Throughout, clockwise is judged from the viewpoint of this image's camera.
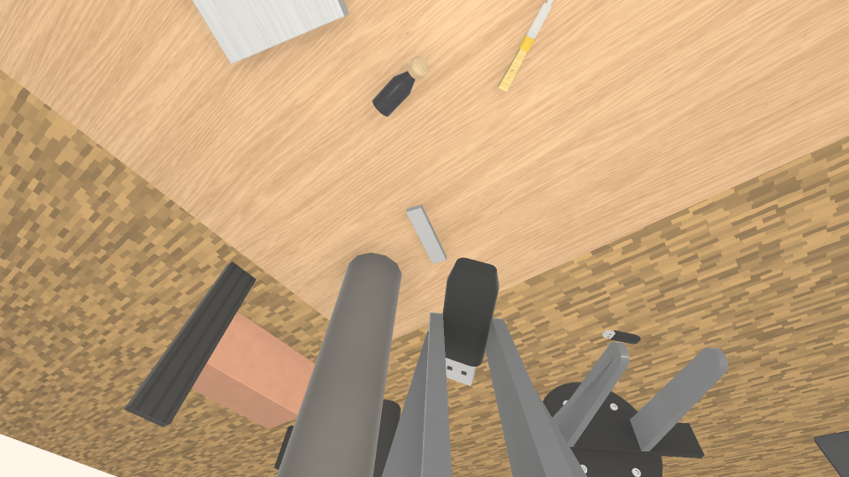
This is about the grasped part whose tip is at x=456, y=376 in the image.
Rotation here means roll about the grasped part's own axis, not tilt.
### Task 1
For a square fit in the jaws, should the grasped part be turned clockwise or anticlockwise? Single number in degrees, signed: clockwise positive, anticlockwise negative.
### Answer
-18

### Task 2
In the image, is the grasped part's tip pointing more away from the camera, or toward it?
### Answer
away

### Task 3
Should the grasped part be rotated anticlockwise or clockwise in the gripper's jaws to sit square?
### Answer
anticlockwise
